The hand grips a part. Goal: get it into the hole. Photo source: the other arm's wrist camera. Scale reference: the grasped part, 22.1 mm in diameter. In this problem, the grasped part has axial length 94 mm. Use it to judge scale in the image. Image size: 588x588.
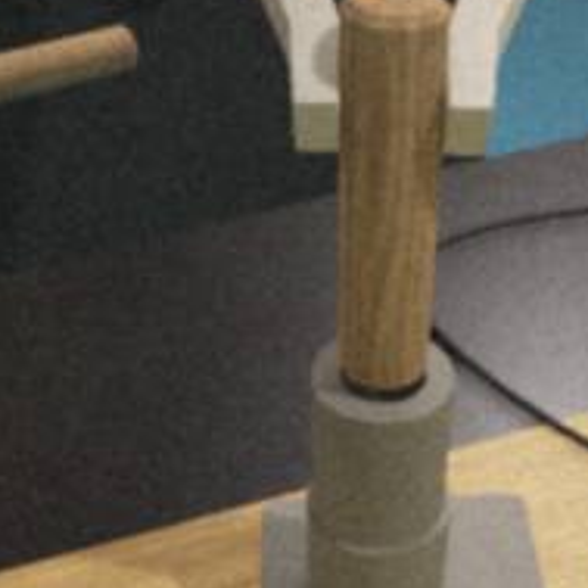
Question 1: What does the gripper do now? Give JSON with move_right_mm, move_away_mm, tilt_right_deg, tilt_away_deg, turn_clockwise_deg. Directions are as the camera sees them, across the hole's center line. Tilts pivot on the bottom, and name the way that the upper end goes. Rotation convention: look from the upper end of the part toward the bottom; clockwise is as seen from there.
{"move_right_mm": 0.0, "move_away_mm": 0.0, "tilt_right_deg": 0, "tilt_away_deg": 0, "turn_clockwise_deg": 0}
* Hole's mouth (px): (383, 374)
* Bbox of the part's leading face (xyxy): [347, 343, 419, 389]
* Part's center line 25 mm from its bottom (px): (386, 284)
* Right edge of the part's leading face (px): (419, 367)
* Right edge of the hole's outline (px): (427, 375)
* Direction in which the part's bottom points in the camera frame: [-0.04, 0.76, 0.64]
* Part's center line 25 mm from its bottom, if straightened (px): (386, 284)
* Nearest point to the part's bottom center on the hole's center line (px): (383, 365)
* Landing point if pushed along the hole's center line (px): (383, 374)
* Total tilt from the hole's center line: 0 deg
